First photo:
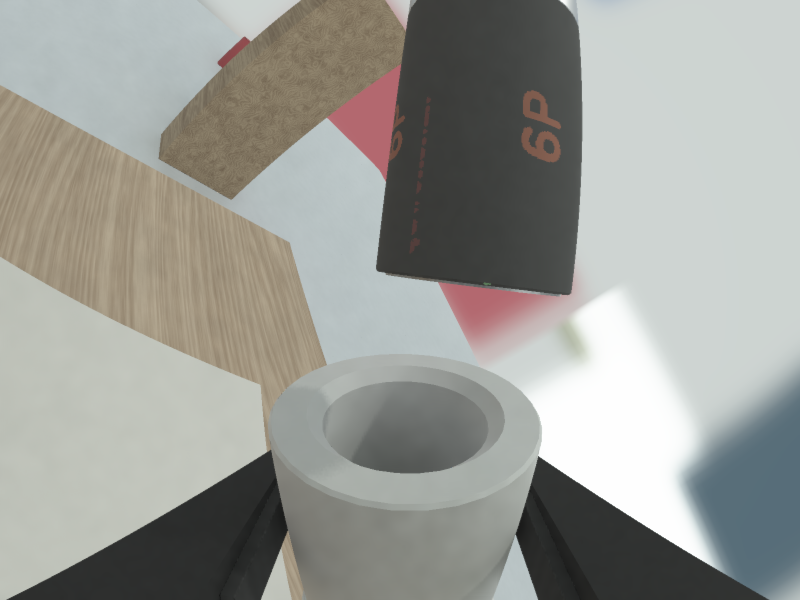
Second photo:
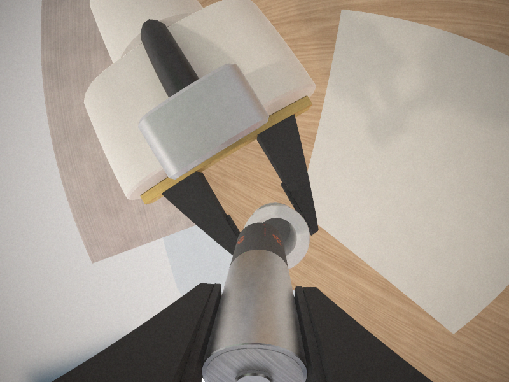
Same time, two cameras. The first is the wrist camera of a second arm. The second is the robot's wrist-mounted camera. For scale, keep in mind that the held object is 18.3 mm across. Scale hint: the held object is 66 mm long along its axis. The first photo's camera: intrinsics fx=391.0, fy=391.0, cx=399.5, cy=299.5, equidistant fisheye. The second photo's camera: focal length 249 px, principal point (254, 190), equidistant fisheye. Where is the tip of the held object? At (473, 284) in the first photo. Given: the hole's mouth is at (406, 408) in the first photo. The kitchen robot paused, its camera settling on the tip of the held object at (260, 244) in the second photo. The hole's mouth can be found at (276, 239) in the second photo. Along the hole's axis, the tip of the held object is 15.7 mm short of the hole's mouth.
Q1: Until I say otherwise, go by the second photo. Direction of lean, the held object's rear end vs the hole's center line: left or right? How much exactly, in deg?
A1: right, 2 degrees

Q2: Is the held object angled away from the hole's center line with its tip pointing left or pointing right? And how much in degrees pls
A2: left, 2 degrees

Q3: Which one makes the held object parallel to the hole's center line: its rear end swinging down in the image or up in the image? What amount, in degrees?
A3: up, 13 degrees
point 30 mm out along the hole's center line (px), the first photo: (414, 131)
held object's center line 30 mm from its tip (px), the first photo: (493, 13)
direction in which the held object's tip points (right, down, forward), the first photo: [-0.11, 0.99, 0.08]
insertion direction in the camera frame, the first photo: [-0.02, 0.96, 0.28]
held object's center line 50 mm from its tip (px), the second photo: (256, 326)
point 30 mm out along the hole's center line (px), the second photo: (278, 250)
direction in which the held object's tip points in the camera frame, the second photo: [0.03, -0.16, 0.99]
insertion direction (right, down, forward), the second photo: [0.07, 0.06, 1.00]
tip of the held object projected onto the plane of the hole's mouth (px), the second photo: (261, 238)
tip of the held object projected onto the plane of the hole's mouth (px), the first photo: (459, 425)

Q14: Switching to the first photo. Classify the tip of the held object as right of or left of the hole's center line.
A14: right

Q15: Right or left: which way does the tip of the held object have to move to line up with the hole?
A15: left
